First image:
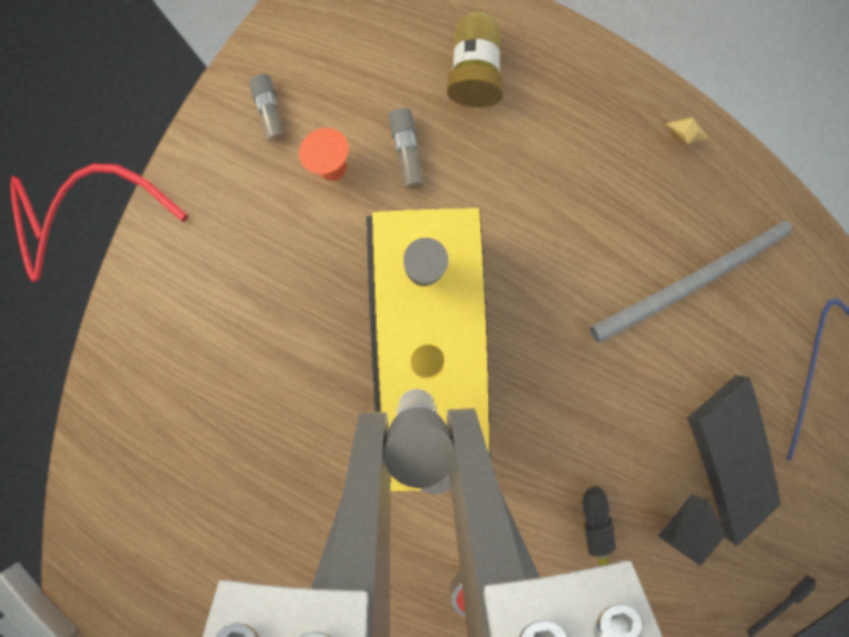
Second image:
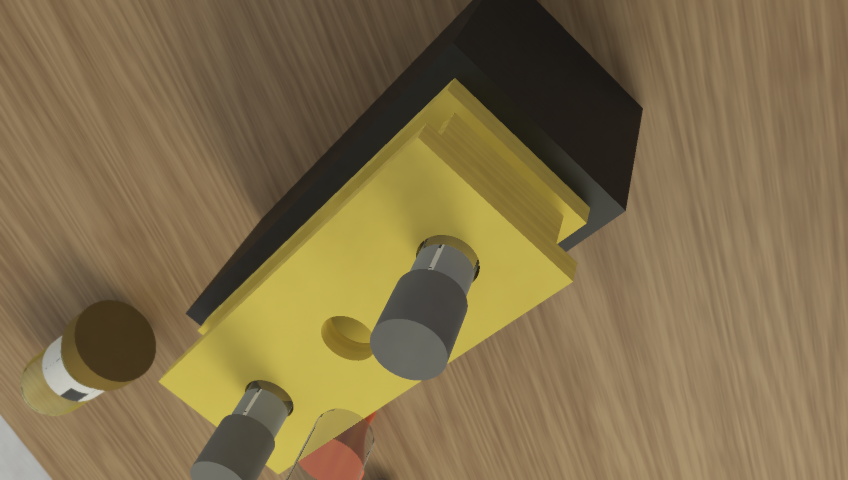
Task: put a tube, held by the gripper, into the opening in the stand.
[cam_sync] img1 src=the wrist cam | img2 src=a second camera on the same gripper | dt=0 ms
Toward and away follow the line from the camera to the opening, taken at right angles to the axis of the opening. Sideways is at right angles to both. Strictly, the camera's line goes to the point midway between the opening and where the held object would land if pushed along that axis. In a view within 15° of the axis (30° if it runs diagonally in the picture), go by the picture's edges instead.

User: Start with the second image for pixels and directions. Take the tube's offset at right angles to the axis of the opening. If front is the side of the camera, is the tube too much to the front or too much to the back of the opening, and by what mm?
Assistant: Too much to the front, 7.0 mm.

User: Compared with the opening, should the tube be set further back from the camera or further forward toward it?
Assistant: Further back

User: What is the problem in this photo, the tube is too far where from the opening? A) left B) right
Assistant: B

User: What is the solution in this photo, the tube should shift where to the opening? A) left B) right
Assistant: A

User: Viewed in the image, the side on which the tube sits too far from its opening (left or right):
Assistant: Right
